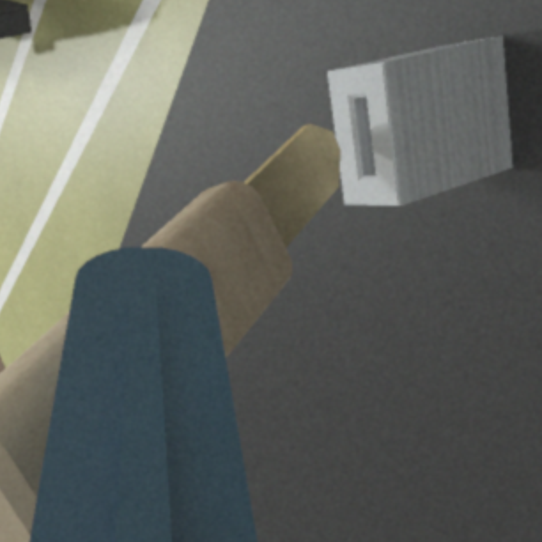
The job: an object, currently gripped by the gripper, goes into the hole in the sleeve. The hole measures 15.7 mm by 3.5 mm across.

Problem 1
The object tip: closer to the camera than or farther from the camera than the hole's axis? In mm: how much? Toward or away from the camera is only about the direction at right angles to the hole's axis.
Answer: Farther, 4.1 mm
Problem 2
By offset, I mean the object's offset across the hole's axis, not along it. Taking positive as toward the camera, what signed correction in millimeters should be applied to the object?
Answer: +4.1 mm
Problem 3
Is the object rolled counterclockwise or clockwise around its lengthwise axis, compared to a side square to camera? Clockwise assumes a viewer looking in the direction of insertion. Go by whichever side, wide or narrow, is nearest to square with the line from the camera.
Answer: Clockwise
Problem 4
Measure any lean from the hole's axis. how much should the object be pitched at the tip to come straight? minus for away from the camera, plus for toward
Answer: +21.7°
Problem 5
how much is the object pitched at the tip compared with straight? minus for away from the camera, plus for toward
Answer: -21.7°
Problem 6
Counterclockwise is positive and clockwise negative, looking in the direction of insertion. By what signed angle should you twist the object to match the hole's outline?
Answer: -9.9°
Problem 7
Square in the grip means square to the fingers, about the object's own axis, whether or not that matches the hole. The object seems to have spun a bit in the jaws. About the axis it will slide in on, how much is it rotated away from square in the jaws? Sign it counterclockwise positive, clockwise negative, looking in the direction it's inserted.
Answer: 30.7°
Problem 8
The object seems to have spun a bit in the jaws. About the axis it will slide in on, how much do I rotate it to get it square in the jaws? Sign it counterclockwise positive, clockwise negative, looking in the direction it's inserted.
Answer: -30.7°
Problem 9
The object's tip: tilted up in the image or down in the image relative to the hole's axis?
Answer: Up
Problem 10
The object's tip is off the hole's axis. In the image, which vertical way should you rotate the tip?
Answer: Down
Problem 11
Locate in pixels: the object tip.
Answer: [335, 141]
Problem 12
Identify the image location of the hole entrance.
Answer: [362, 137]
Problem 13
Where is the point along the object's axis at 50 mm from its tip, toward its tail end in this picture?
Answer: [226, 256]
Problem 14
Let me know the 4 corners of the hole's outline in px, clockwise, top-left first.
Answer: [350, 98], [363, 97], [373, 176], [360, 176]
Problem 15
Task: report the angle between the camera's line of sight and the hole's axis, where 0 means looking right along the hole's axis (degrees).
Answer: 45.2°
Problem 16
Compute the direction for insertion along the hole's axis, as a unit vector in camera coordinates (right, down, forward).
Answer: [0.83, -0.30, 0.46]
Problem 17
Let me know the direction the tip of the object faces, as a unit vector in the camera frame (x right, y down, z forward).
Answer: [0.51, -0.51, 0.69]
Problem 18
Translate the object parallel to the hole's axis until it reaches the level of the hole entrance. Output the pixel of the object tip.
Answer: [347, 138]
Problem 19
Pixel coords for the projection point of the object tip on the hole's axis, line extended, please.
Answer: [350, 141]
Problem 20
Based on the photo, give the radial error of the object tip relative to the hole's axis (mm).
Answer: 4.2 mm
